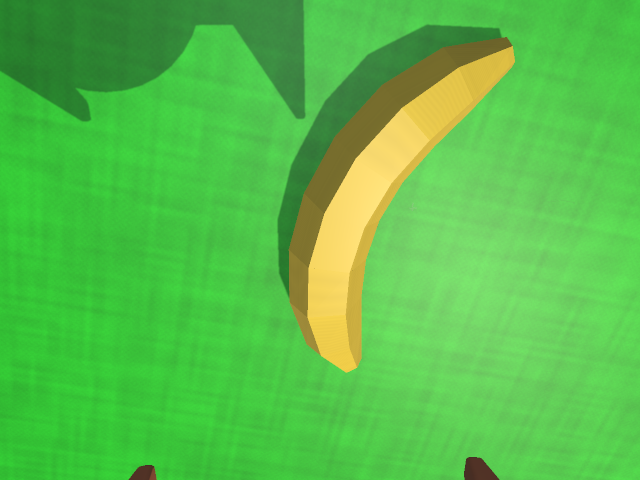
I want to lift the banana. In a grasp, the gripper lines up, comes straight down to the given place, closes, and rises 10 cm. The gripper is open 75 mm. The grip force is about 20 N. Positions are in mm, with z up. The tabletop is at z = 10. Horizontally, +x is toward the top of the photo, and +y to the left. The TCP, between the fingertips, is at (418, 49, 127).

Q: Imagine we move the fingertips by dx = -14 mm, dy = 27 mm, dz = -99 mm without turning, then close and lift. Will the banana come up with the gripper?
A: No
